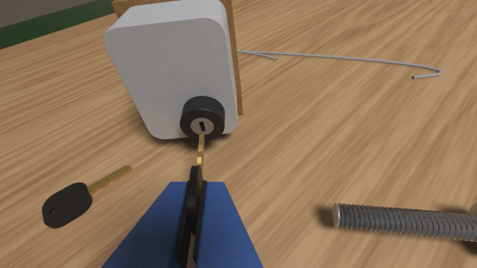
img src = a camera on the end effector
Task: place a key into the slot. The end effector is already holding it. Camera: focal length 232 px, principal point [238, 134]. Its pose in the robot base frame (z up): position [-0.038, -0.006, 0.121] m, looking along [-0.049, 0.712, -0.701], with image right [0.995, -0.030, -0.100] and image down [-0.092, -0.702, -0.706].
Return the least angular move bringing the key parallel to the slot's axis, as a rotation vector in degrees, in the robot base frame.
[0, 0, -2]

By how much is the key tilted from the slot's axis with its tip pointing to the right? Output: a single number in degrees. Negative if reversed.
-2

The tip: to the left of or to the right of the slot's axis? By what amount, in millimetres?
0 mm

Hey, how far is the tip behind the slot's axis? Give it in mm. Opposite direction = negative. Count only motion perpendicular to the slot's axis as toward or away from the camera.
-1

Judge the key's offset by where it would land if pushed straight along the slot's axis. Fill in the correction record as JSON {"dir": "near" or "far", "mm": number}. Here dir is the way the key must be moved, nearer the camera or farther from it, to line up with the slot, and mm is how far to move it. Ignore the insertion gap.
{"dir": "far", "mm": 1}

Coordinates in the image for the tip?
[202, 134]

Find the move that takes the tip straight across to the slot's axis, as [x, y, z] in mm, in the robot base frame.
[-0.7, 0.0, -1.2]

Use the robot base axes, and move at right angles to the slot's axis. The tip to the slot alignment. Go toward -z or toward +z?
-z

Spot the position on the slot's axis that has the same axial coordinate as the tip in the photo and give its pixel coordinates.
[201, 135]

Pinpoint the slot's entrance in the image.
[202, 126]

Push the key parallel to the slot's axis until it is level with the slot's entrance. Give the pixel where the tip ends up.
[203, 124]

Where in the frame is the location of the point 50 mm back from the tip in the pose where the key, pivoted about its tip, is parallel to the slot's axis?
[191, 221]

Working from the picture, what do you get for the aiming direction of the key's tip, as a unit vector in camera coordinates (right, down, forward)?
[-0.06, -0.69, 0.72]

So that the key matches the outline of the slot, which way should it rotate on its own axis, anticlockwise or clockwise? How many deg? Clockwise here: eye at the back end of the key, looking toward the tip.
anticlockwise, 6°

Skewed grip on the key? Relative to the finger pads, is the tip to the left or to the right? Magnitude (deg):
left, 3°

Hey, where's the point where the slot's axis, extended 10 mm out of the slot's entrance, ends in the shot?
[200, 138]
